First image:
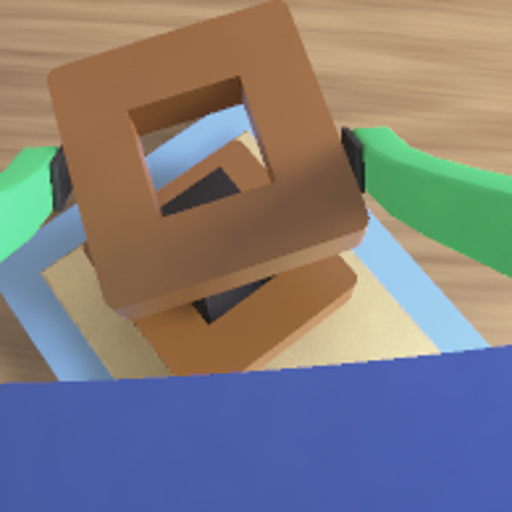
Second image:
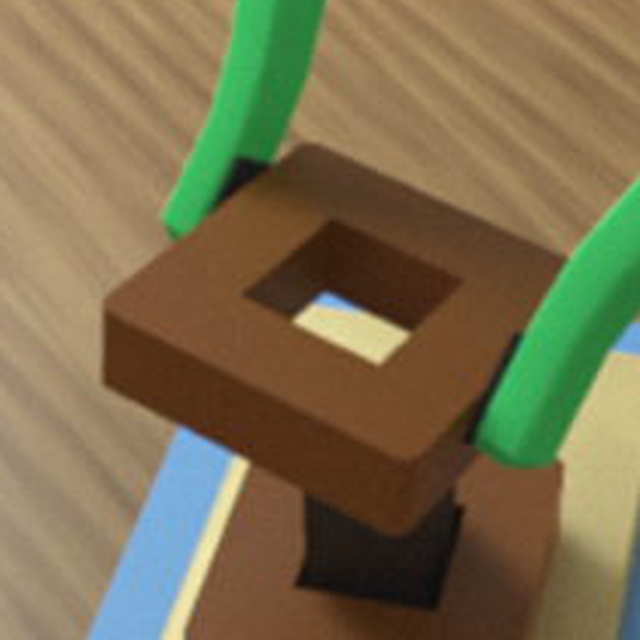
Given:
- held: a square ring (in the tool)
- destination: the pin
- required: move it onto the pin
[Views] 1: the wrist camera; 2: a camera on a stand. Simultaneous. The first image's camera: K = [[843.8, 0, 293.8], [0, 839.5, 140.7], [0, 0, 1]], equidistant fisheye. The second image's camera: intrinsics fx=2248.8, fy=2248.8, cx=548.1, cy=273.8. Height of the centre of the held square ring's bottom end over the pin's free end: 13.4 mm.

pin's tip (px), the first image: (210, 222)
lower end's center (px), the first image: (206, 169)
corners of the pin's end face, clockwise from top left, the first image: (148, 215), (220, 166), (273, 230), (201, 282)
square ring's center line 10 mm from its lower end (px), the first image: (201, 151)
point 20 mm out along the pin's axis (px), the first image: (204, 183)
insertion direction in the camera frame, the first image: [-0.03, 0.44, 0.90]
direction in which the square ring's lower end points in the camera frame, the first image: [0.00, 0.35, 0.94]
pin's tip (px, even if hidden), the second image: (380, 415)
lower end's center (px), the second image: (346, 364)
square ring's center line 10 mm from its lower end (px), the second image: (352, 307)
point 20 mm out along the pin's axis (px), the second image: (380, 308)
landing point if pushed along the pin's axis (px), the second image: (347, 435)
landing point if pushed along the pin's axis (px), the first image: (210, 196)
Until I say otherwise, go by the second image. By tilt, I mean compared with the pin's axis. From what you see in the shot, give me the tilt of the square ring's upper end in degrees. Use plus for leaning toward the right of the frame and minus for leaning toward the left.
5.5°
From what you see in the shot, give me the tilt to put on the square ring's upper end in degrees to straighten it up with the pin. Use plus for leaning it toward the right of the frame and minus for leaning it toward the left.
-5.5°
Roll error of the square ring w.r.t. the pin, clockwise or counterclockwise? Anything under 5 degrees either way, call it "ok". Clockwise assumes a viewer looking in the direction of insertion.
clockwise
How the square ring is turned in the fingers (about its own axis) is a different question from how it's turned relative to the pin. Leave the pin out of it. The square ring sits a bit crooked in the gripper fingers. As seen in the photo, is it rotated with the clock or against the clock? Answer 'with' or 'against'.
against
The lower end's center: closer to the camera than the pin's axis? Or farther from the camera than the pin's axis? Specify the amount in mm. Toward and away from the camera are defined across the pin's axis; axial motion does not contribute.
closer, 3.7 mm
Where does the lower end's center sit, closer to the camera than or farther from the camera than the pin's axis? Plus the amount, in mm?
closer, 3.7 mm
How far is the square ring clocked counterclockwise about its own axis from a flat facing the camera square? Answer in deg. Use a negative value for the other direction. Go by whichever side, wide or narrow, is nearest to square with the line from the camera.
-29.6
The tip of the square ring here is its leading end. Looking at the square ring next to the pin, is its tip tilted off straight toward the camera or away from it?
Its tip is tilted off toward the camera.
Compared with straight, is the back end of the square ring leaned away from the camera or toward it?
Away from the camera
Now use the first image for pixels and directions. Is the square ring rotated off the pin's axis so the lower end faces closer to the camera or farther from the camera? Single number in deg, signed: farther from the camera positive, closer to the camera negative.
5.3
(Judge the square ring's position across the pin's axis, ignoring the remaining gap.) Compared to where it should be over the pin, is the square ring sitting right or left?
right
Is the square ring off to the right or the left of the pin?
It's off to the right.
